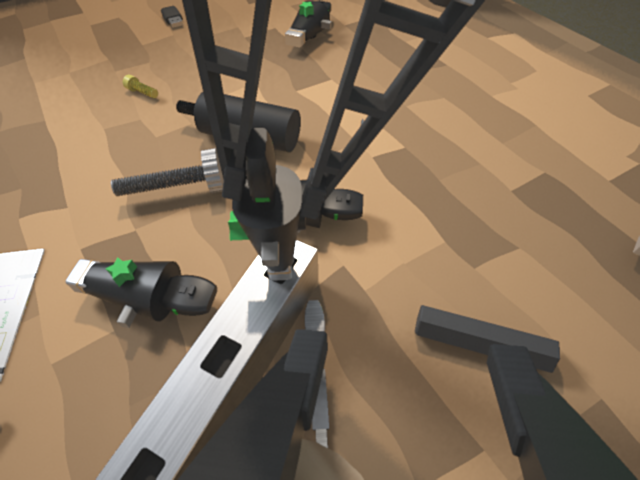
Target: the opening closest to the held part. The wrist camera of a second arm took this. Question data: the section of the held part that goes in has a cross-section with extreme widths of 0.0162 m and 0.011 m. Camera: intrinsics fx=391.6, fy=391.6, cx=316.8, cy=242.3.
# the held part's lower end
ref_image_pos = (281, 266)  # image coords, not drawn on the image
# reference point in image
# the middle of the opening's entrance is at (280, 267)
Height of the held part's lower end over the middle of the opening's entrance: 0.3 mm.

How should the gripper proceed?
Turn the held part 30 degrees clockwise, as seen from its top. Then guide it straight in.

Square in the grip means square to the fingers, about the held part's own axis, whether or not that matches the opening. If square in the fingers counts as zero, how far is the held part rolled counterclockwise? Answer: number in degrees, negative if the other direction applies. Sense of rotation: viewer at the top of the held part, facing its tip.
+8

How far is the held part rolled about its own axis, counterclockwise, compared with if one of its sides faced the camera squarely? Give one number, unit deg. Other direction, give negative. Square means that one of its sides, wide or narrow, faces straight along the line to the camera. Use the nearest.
-10

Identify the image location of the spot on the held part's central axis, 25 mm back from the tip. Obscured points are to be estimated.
(275, 237)

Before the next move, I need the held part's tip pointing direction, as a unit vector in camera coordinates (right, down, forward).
[0.03, 0.57, 0.82]

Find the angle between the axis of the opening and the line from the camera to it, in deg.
33 degrees

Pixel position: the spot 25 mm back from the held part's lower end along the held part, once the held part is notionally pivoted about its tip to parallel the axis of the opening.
(275, 236)

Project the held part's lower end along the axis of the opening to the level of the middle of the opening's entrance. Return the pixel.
(281, 266)
